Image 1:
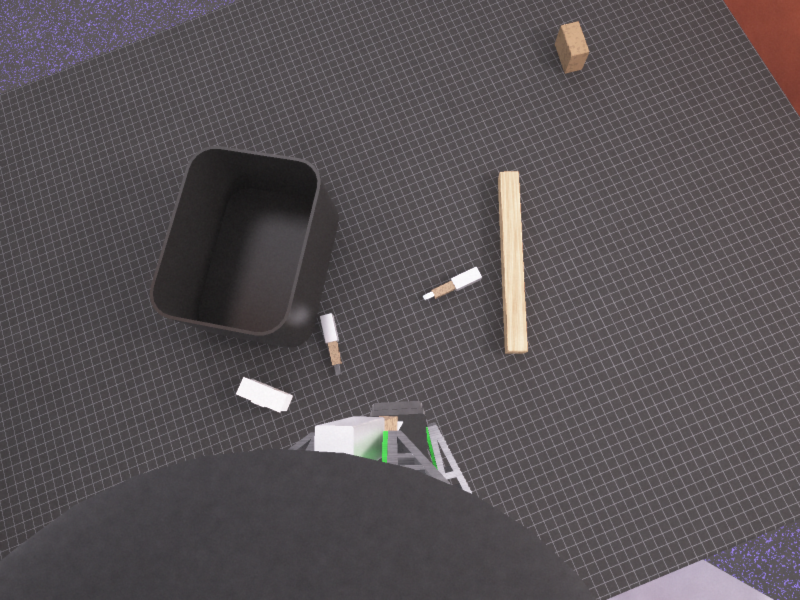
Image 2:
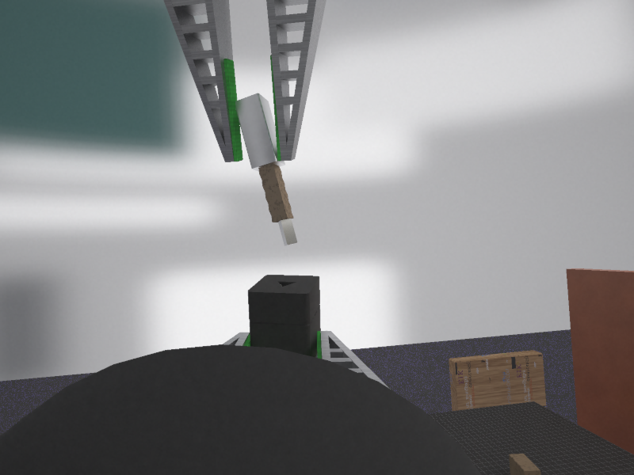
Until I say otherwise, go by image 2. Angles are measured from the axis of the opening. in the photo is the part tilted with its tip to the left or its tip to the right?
right
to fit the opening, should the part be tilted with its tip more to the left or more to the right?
left
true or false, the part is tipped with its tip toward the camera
true
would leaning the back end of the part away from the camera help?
no
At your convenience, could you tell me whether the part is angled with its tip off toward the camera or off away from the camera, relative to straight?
Toward
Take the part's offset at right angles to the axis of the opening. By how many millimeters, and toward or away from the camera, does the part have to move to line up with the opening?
9.2 mm toward the camera.
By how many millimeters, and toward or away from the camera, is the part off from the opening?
9.2 mm away from the camera.
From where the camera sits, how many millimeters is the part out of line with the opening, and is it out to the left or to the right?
1.9 mm, to the right
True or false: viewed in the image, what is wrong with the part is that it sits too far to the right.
True
